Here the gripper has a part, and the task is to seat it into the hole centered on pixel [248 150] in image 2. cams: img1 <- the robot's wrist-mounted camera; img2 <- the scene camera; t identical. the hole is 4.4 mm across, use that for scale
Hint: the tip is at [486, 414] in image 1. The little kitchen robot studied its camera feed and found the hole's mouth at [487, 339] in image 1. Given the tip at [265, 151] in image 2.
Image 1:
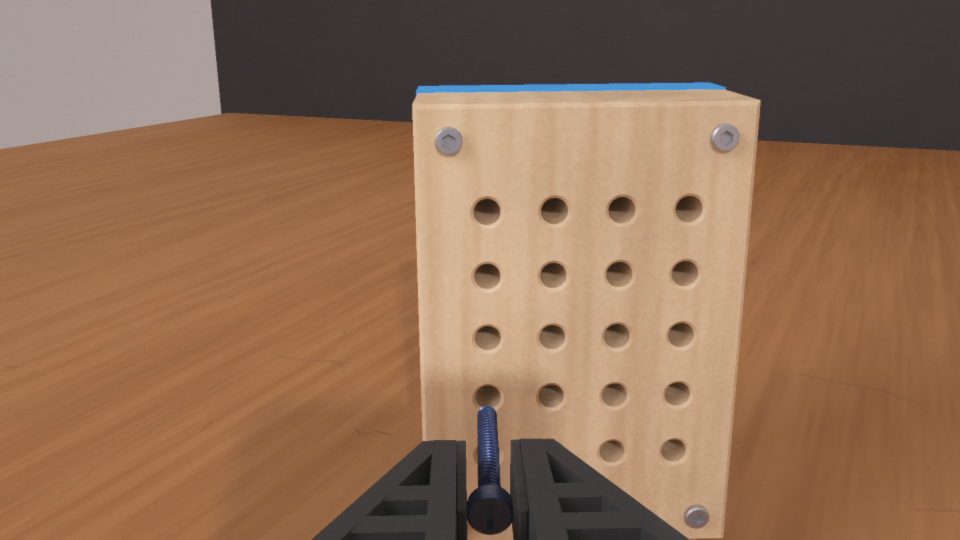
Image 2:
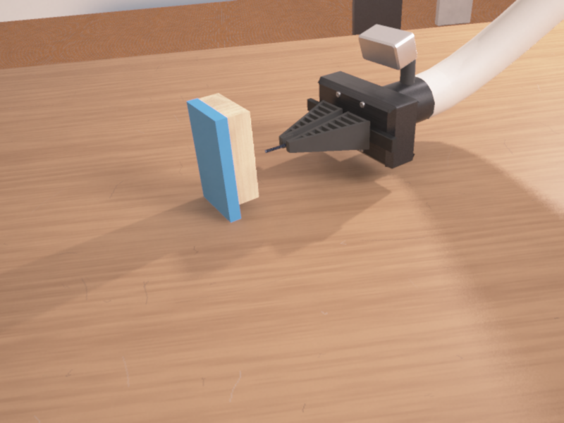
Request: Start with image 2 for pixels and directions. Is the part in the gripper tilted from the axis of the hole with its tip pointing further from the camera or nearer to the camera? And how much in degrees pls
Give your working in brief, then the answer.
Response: Tip at [265, 151]
10 mm back along its center line: [275, 148]
If it were straight, that would be at [275, 148]
The difference has a component of 0.0 px nearer to the camera
At about 0.52 px/mm, that's 0.0 / 0.52 = 0.0 mm
Its tail end leans asin(0.0 / 10) = 0° that way
So: 0°
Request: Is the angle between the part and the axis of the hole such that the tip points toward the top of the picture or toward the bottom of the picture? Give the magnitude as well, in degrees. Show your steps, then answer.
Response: Tip at [265, 151]
10 mm back along its center line: [275, 148]
If it were straight, that would be at [275, 148]
The difference has a component of 0.2 px toward the bottom of the picture
At about 1.17 px/mm, that's 0.2 / 1.17 = 0.2 mm
Its tail end leans asin(0.2 / 10) = 1° that way, so its tip points toward the top of the picture
So: 1° up
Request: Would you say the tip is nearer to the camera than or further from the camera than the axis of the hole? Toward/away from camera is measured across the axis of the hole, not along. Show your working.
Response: Image 2: tip at [265, 151], hole at [248, 150]
Image 1: tip at [486, 414], hole at [487, 339]
Let g be the gap along the axis, d the offset away from image 2's camera, and s the offset downward in image 2
s ≈ 5.3 mm
In image 2 it looks 13.8 mm out along the axis: 0.92 g - 0.4 d = 13.8
In image 1 it looks -1.1 mm across the axis (right is positive): 0.84 d - 0.55 s = -1.1
Solving: g = 15.9 mm, d = 2.2 mm
So: Further
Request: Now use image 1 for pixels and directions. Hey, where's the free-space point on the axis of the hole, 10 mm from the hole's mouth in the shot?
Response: [489, 363]
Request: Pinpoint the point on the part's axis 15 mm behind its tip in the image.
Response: [488, 466]
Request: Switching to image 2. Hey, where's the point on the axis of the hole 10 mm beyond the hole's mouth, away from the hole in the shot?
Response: [258, 147]
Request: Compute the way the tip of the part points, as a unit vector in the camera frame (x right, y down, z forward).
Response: [-0.85, 0.33, -0.41]
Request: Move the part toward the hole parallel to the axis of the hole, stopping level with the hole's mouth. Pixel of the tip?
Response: [249, 157]
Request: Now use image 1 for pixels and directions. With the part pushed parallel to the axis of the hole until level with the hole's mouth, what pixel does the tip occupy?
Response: [484, 370]
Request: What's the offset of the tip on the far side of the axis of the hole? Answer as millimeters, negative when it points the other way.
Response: 5.6
